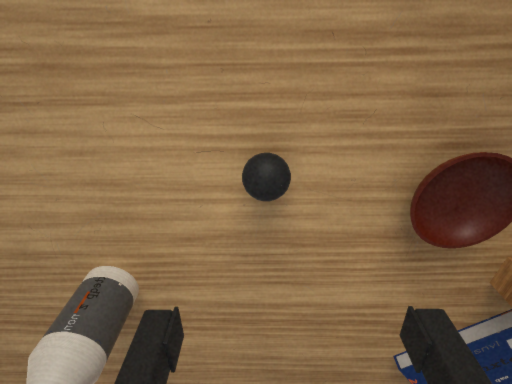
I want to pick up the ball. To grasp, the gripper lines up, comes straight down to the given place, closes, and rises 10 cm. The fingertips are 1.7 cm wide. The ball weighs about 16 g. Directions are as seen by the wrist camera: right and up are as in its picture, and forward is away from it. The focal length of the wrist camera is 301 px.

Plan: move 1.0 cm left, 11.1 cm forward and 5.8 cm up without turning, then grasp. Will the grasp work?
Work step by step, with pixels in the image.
Open fingertips: [204, 182] and [317, 180]
Their height above the table: 2.2 cm
Way in: clear.
The fingers overlap it by 1.5 cm from their tips.
Width at the pads: 3.5 cm
Once gripped, the pads press on it about 10° from head-on.
Weight: about 16 g
Center of mass: [266, 177], 0.2 cm horizontally from the middle of where it's gripped
The pads can hold that.
Answer: Yes.

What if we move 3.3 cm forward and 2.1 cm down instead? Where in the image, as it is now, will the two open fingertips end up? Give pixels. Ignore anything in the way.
[198, 334] and [370, 334]

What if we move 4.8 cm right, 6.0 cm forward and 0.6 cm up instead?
[288, 267] and [435, 266]
